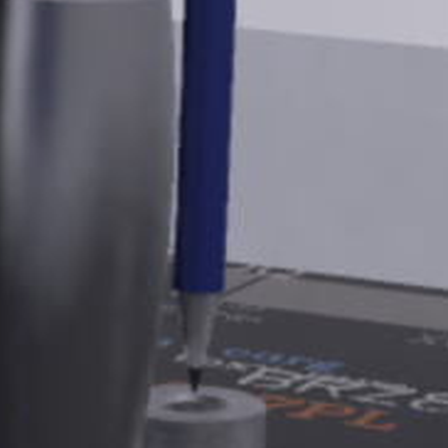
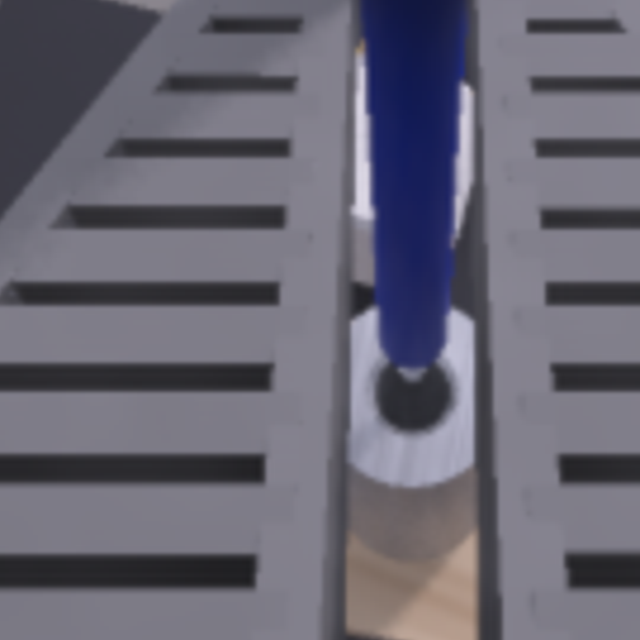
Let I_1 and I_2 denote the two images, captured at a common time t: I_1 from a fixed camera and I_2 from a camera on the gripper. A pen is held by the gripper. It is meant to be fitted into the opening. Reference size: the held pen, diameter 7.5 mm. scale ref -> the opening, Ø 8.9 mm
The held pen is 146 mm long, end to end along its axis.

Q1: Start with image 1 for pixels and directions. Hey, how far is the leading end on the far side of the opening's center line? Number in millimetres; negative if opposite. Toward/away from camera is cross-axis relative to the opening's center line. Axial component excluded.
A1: 0

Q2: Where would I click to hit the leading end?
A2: x=194, y=391

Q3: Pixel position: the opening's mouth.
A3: x=191, y=403

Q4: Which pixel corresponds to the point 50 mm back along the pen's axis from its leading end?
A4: x=208, y=47

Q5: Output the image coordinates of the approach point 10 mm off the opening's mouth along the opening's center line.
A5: x=194, y=335

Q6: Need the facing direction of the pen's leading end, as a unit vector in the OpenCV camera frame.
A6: [-0.04, 0.98, 0.20]

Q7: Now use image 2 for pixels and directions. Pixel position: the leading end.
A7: x=412, y=381

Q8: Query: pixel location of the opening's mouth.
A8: x=412, y=389

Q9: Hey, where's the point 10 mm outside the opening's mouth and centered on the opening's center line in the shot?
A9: x=412, y=360

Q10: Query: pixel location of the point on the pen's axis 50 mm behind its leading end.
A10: x=413, y=188

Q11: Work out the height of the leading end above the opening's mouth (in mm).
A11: 2 mm

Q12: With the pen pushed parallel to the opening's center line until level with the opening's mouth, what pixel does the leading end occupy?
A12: x=412, y=386

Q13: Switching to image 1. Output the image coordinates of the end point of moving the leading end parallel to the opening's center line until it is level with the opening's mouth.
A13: x=194, y=403
